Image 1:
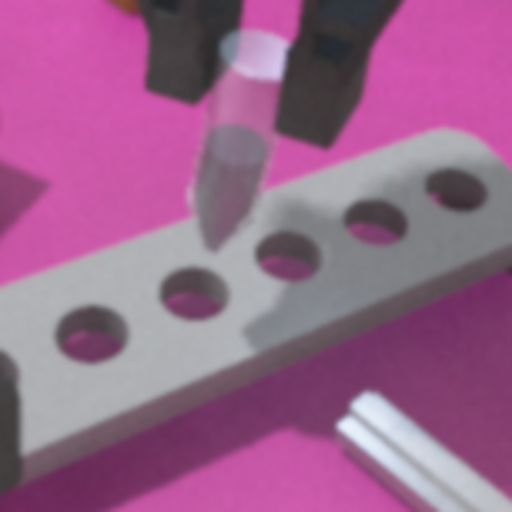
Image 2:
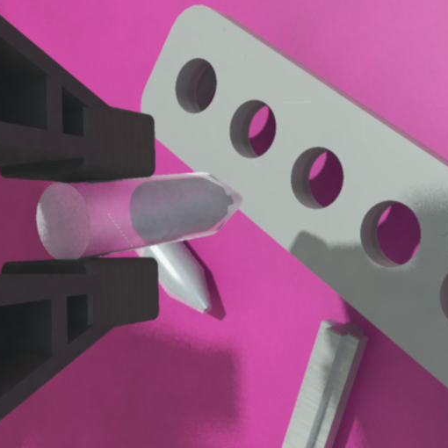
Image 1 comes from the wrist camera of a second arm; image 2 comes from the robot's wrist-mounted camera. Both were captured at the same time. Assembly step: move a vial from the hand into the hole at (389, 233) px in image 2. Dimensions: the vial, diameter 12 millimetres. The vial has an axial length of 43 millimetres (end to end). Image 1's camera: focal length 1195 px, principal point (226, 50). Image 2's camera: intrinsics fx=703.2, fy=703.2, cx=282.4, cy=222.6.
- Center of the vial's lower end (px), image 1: (211, 248)
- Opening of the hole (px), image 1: (288, 256)
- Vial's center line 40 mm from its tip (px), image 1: (255, 71)
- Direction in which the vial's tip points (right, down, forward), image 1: [-0.18, 0.78, 0.60]
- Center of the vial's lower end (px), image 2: (236, 199)
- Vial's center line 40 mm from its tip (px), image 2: (81, 220)
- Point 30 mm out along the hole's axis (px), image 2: (310, 236)
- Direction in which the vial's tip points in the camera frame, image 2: [0.54, -0.11, 0.83]
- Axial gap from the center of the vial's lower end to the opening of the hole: 20 mm
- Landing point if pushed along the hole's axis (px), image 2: (293, 201)
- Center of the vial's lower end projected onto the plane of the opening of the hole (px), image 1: (204, 325)
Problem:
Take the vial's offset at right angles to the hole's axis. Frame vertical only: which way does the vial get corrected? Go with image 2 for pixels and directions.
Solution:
Toward the bottom
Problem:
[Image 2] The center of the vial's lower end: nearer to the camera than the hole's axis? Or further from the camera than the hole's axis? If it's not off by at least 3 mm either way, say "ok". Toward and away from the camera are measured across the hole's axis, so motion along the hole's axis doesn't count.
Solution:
Further
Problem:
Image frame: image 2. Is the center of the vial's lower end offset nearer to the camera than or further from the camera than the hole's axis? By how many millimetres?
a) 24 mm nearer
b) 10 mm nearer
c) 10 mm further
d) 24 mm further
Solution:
d
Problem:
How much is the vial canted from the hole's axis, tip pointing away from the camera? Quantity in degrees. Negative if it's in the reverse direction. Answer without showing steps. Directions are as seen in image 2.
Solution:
2
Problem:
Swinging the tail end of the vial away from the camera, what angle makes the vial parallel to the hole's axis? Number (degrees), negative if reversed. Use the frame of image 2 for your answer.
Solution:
2
